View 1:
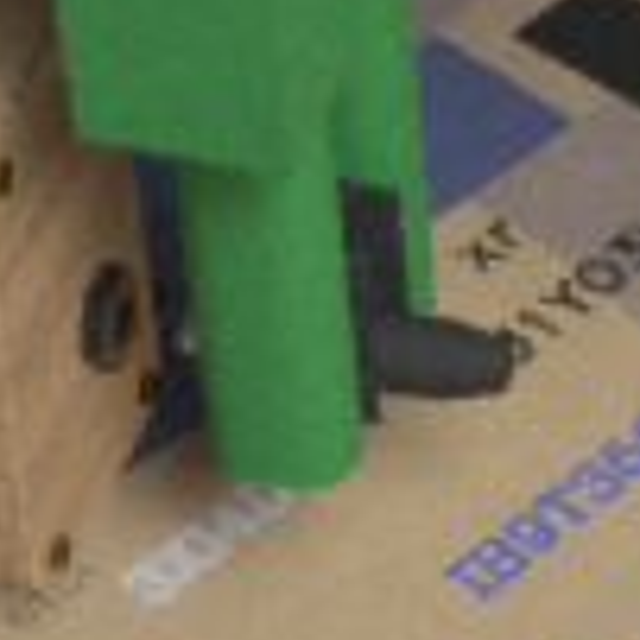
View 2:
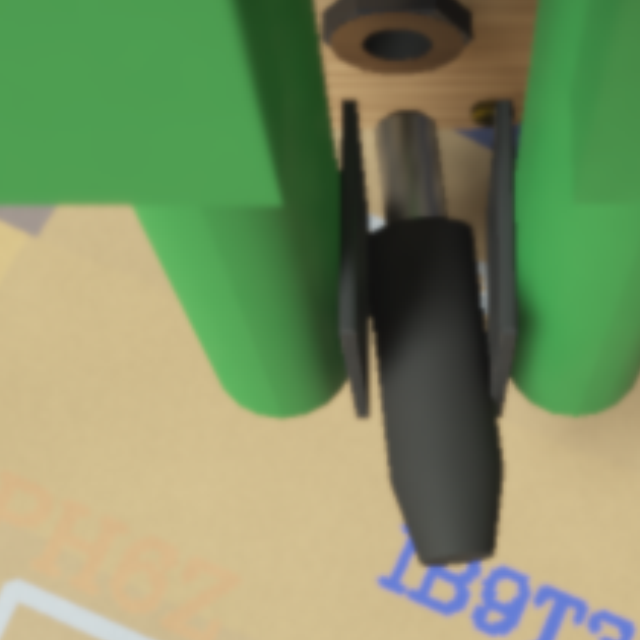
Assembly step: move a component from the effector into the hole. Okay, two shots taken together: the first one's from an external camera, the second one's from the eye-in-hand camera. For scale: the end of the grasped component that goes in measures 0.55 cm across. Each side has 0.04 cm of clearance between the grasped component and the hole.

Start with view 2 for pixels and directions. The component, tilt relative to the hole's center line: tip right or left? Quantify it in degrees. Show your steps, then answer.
Tip at (403, 118)
30 mm back along its center line: (444, 452)
If it were straight, that would be at (405, 454)
The difference has a component of 39.5 px right
At about 12.05 px/mm, that's 39.5 / 12.05 = 3.3 mm
Its rear end leans asin(3.3 / 30) = 6° that way, so its tip points left
Final answer: 6° left
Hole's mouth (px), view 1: (122, 320)
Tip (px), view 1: (180, 328)
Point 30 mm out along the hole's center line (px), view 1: (365, 368)
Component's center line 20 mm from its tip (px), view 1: (347, 348)
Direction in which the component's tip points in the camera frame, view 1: [-0.98, -0.12, 0.15]
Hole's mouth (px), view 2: (397, 44)
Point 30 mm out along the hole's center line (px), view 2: (397, 373)
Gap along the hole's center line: 7.0 mm
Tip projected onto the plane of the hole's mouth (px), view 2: (403, 44)
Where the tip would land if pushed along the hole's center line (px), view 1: (124, 317)
